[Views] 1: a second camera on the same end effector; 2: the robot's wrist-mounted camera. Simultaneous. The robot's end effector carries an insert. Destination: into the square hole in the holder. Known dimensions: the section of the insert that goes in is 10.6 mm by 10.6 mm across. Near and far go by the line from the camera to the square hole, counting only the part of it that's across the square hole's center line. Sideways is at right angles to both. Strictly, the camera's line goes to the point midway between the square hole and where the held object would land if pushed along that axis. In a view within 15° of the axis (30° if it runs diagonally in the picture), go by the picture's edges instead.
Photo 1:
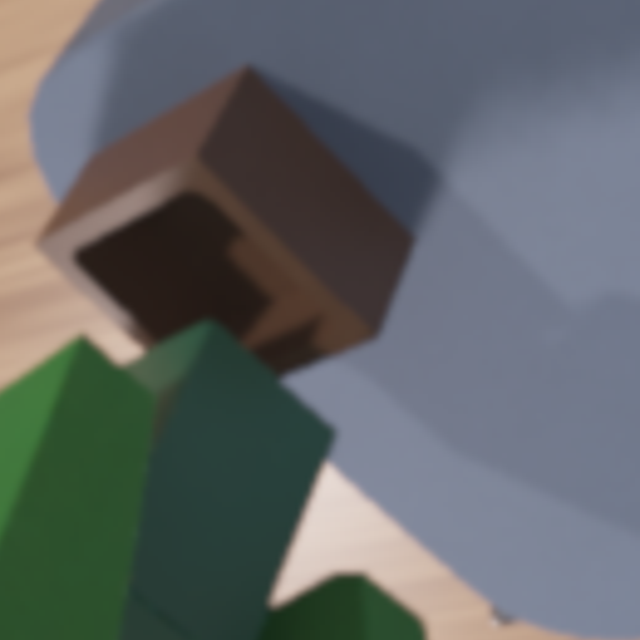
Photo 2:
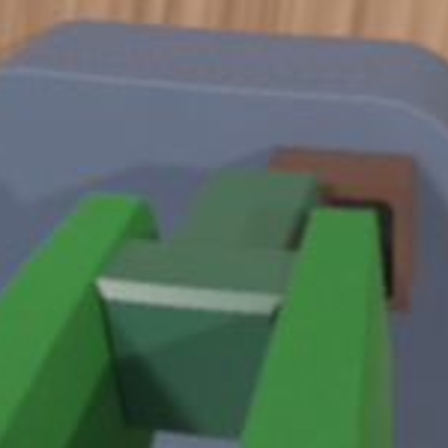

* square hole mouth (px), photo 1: x=200, y=292
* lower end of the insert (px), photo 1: x=220, y=404
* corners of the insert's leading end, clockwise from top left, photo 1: x=102, y=373, x=212, y=318, x=342, y=434, x=227, y=482
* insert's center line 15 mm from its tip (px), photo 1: x=127, y=604
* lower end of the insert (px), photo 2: x=268, y=217
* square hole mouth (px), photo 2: x=334, y=248
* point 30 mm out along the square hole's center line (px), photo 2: x=276, y=434
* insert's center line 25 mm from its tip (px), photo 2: x=201, y=361
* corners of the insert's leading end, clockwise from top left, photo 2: x=211, y=166, x=317, y=172, x=324, y=265, x=221, y=259
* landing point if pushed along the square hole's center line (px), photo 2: x=271, y=209
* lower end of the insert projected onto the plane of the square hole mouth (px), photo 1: x=230, y=383
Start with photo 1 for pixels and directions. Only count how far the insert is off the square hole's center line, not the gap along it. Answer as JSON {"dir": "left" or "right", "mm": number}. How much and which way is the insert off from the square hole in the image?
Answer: {"dir": "right", "mm": 4}
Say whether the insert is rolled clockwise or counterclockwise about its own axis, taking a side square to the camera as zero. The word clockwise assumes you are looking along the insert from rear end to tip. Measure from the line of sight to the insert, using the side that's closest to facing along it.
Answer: clockwise
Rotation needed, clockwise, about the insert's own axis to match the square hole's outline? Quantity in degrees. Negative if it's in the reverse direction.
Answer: 2
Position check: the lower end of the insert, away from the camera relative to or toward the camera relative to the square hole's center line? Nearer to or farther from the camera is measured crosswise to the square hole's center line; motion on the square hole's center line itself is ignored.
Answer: away
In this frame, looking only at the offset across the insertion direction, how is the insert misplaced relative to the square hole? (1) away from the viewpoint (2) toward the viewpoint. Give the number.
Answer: 1
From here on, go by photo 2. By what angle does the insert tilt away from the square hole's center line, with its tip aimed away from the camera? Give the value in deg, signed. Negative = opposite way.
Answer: 0
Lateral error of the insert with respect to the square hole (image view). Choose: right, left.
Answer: Left
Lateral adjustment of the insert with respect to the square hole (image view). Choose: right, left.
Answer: Right
